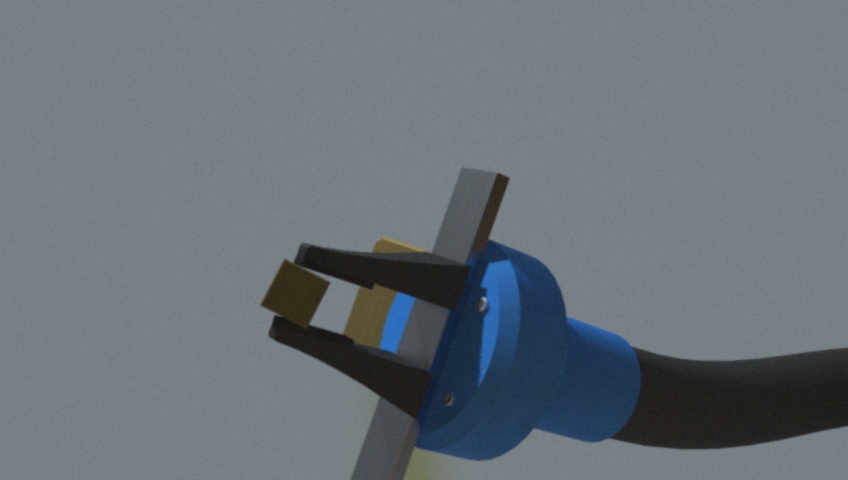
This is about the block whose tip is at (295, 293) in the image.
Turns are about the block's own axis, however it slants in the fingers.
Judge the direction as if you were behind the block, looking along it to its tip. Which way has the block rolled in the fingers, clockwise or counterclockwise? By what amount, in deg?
Counterclockwise, 8°

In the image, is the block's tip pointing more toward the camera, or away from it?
Toward
